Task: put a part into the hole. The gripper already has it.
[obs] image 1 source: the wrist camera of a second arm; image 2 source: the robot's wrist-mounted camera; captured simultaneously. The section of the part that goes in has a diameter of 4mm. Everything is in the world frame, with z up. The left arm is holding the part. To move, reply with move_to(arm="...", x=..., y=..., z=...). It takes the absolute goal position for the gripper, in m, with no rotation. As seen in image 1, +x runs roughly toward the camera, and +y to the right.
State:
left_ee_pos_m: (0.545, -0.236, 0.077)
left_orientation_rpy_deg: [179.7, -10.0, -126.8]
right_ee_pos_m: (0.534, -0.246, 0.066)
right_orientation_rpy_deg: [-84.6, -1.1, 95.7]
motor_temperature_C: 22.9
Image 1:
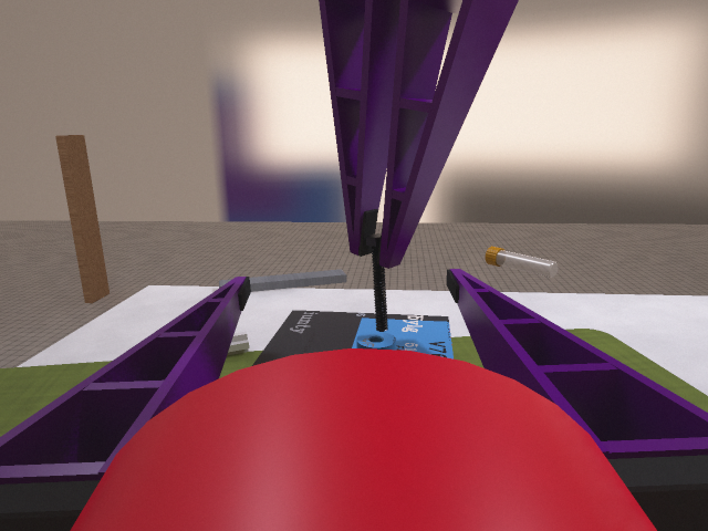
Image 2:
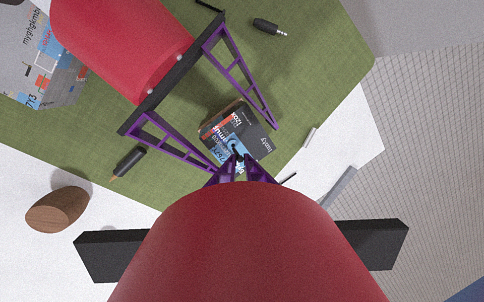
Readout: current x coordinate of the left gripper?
0.545
